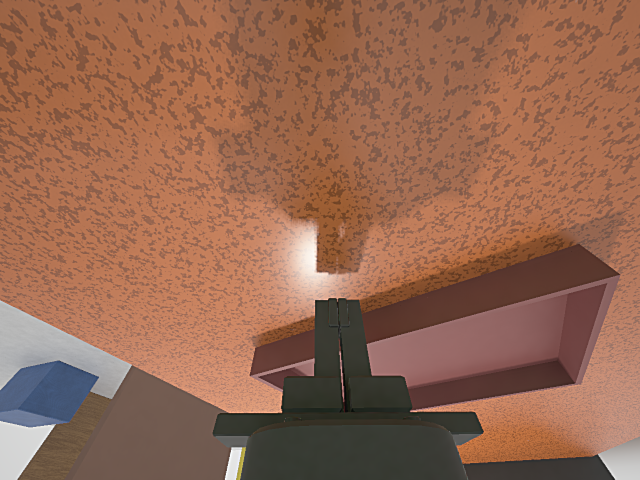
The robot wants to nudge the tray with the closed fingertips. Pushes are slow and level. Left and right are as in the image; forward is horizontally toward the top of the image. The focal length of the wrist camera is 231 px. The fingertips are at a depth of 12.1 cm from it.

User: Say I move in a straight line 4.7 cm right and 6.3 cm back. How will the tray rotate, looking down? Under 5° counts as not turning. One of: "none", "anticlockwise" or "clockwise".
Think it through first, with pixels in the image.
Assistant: The push goes from (336, 305) to (400, 358).
In the image, it goes mostly right.
The center of mass is at (415, 359). Projected to the push's height, it's at (419, 372).
The push's line passes through the center of mass.
Pushing right, through the center of mass, slides it with almost no turn.
Answer: none
